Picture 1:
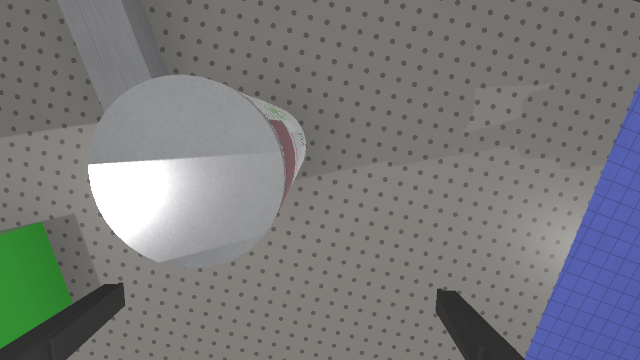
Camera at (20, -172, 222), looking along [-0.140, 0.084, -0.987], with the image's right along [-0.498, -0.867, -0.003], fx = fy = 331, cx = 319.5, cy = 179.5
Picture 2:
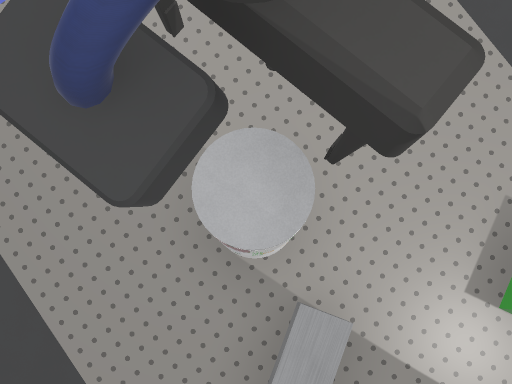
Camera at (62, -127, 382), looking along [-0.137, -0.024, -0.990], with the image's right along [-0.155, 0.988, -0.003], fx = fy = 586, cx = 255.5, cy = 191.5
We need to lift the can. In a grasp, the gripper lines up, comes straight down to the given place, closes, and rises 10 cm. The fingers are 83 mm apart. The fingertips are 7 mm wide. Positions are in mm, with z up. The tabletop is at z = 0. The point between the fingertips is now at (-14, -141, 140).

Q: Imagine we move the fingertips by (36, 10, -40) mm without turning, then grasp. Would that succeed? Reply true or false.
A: true

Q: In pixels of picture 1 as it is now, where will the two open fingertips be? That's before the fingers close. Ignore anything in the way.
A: (110, 174) and (332, 178)

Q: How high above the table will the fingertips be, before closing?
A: 100 mm

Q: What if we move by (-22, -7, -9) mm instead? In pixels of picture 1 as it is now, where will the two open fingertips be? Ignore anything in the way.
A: (203, 327) and (478, 333)

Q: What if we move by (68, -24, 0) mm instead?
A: (38, 10) and (396, 17)

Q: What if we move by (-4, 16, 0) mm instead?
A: (86, 333) and (390, 339)

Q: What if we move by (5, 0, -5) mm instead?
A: (124, 271) and (422, 277)
